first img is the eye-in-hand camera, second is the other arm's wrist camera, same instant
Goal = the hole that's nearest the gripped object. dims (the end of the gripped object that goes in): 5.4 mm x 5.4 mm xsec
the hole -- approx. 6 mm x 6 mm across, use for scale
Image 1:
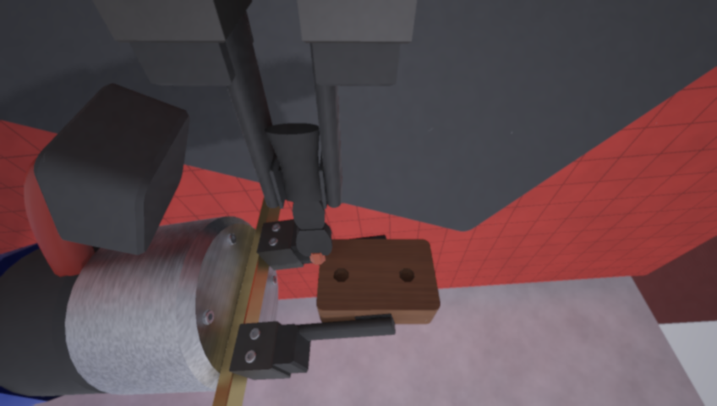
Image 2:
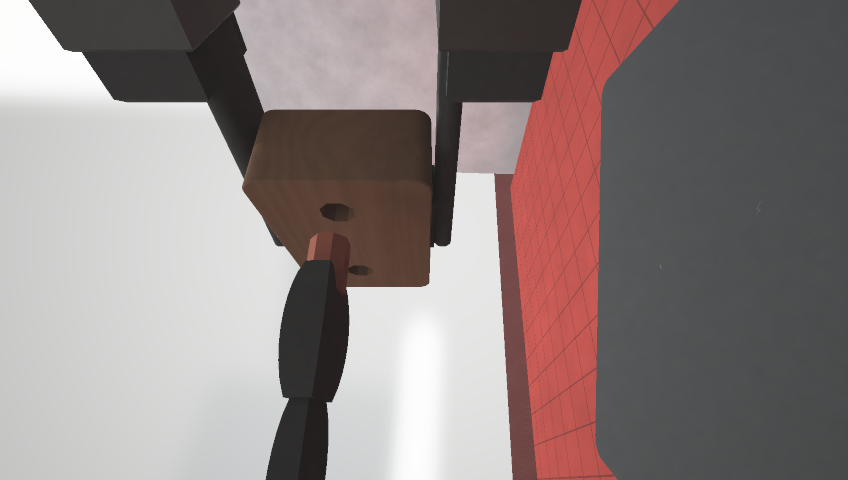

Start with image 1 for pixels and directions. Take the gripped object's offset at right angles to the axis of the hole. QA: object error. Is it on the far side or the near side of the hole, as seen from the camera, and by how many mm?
Far side, 3 mm
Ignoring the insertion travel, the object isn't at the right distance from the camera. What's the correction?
Bring it closer to the camera.
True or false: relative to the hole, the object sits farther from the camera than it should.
True
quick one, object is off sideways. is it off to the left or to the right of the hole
to the left
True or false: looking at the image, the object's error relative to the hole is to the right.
False
